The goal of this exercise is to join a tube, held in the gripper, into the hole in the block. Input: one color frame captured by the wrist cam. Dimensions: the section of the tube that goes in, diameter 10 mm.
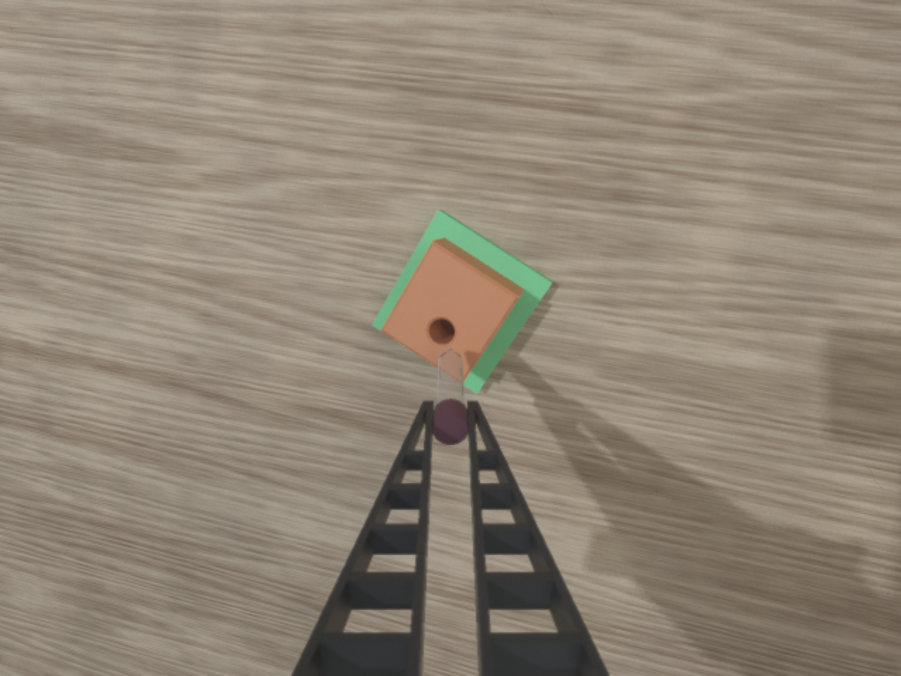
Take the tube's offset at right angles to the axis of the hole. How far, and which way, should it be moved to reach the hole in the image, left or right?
6.8 mm left
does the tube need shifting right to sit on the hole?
no
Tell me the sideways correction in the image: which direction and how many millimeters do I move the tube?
Left, 6.8 mm
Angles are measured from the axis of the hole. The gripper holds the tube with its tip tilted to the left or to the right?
The tip is tilted to the left.
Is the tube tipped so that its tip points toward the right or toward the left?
Its tip points toward the left.
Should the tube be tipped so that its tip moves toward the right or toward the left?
Its tip should move toward the right.
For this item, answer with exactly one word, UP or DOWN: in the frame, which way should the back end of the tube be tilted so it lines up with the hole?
UP
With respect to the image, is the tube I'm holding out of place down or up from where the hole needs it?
down
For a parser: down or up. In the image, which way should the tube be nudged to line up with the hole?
up
